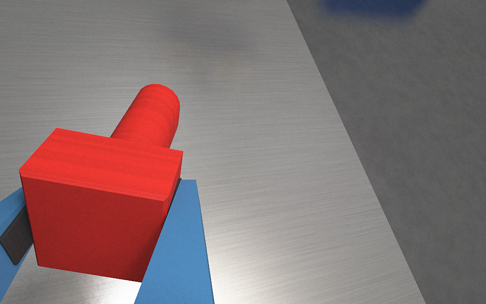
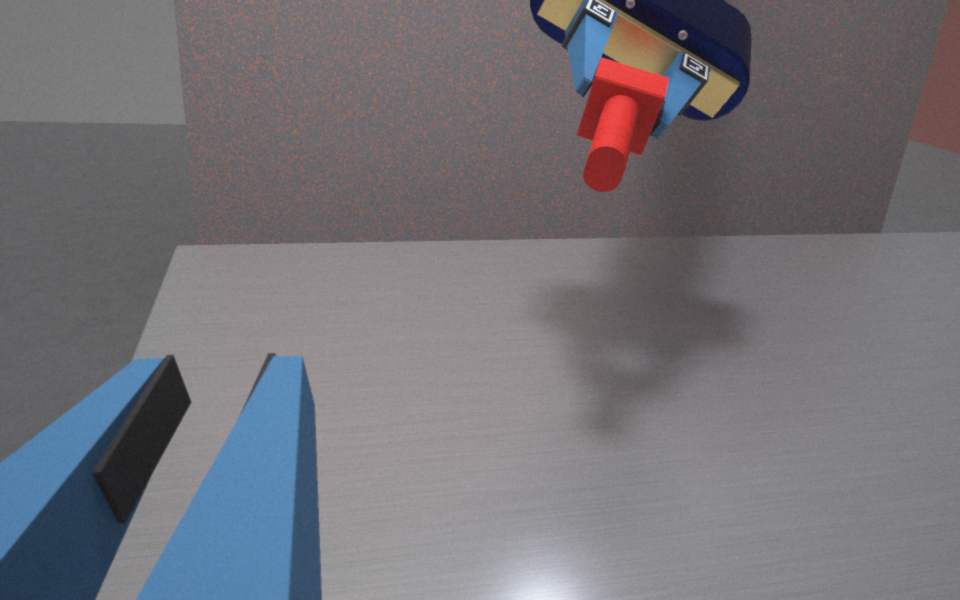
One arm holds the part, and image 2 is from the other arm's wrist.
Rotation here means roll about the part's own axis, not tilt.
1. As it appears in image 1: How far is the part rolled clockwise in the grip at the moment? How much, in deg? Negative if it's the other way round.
14
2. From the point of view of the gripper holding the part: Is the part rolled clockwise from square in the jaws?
yes
